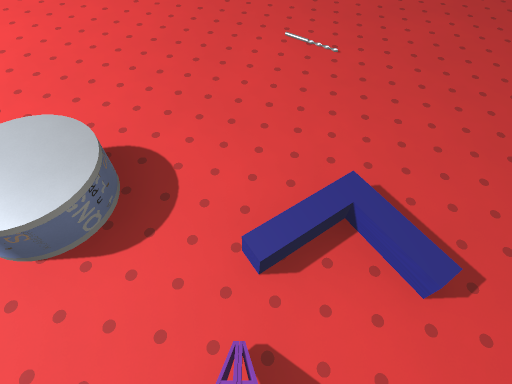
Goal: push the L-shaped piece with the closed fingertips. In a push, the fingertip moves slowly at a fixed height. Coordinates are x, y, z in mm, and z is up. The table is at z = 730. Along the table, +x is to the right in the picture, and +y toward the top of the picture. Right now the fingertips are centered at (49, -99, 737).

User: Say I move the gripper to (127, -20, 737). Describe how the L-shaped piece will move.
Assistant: It slides along with almost no turn.

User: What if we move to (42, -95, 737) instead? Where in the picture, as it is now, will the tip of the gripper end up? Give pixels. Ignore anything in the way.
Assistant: (224, 335)

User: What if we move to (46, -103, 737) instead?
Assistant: (231, 355)

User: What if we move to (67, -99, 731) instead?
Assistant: (275, 348)
